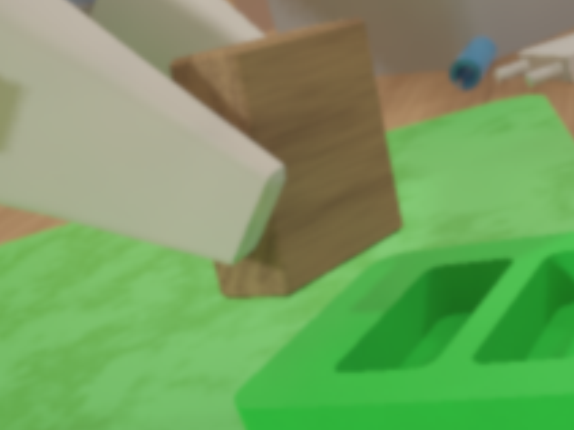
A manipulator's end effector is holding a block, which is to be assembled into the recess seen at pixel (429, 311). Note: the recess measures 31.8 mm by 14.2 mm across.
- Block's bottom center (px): (318, 263)
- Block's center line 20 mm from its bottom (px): (286, 115)
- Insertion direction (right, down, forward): [0.25, 0.92, 0.31]
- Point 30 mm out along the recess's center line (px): (363, 88)
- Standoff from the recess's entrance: 8.5 mm
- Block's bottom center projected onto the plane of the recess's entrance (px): (337, 320)
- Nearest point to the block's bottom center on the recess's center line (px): (411, 250)
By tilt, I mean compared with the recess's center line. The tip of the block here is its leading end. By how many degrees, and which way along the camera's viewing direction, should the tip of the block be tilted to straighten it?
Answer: 3° away from the camera
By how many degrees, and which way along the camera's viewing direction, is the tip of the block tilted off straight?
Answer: 3° toward the camera
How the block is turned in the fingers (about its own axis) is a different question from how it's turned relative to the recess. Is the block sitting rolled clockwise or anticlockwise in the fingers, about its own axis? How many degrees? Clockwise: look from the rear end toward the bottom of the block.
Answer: 18° clockwise
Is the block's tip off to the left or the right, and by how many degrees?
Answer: The left, 5°
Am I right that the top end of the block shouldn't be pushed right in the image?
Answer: Yes
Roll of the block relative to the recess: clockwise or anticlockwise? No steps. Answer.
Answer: Clockwise
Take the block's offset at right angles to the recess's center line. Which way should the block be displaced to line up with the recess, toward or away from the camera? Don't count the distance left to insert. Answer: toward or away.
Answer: toward
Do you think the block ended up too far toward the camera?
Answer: No
